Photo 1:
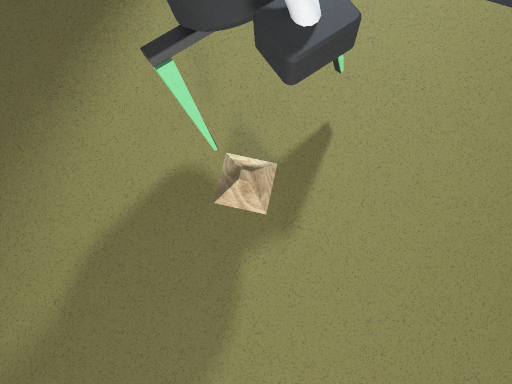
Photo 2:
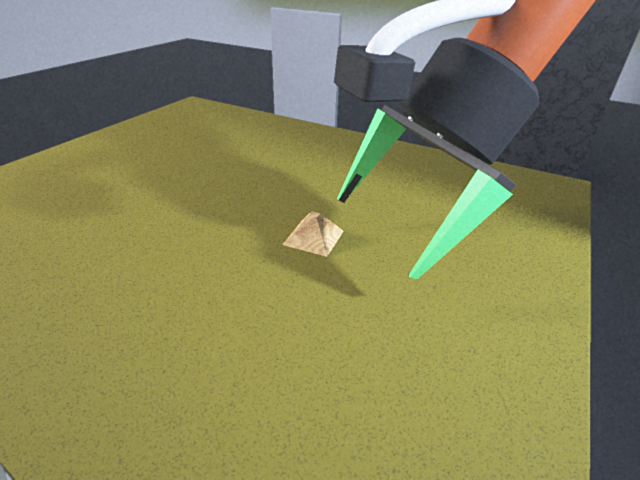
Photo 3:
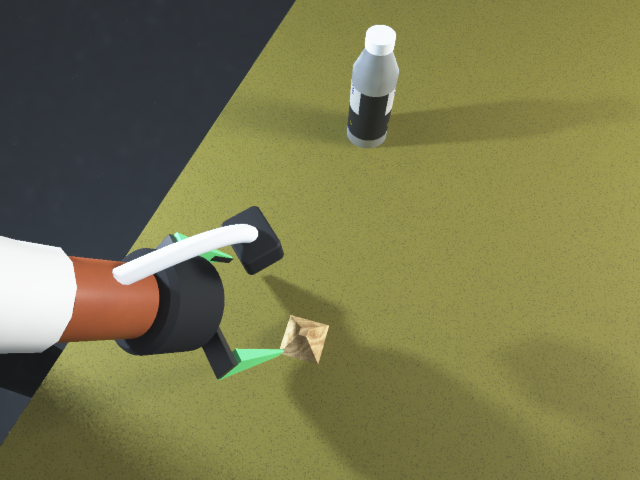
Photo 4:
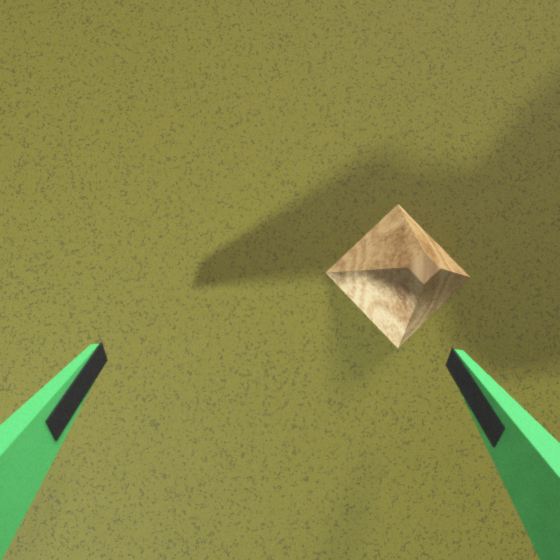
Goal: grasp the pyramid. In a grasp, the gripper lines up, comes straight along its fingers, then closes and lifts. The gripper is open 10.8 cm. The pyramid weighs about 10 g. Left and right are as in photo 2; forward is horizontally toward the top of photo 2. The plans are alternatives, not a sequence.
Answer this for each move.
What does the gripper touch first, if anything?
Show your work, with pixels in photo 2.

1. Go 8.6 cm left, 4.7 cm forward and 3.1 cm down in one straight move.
Path of the gripper's tip: [371, 234] to [269, 231]
Height above the table: 2.7 cm to -0.4 cm
After 8.3 cm, a finger hits the table at [270, 203].
Answer: The table

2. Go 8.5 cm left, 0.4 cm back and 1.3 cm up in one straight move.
Path of the gripper's tip: [371, 234] to [261, 221]
Height above the table: 2.7 cm to 4.0 cm
Nothing is in the way.
Answer: Nothing
